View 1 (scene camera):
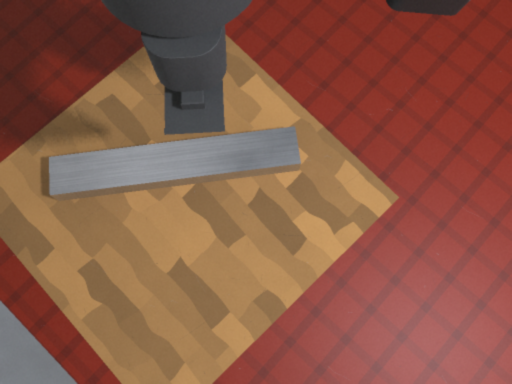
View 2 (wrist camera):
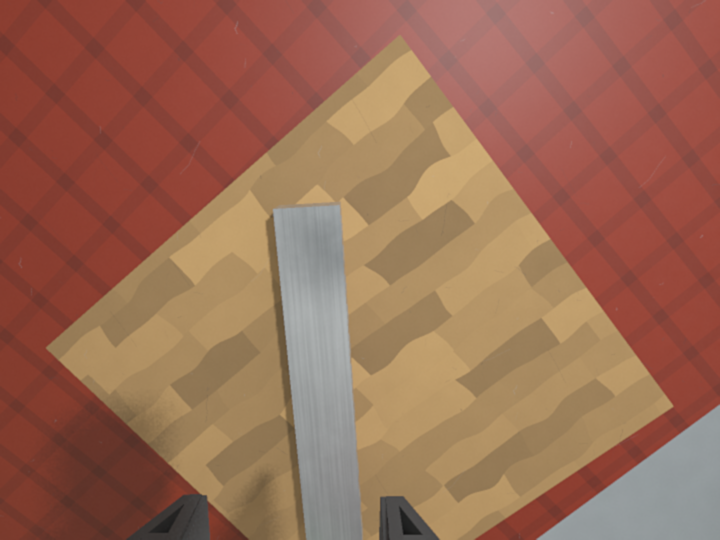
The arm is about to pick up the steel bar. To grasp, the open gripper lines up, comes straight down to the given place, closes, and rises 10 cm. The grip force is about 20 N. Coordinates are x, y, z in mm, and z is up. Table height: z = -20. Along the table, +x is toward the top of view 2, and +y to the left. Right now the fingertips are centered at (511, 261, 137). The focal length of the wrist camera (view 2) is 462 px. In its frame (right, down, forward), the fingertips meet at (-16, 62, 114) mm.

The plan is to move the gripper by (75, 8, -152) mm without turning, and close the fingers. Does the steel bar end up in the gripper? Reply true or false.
false
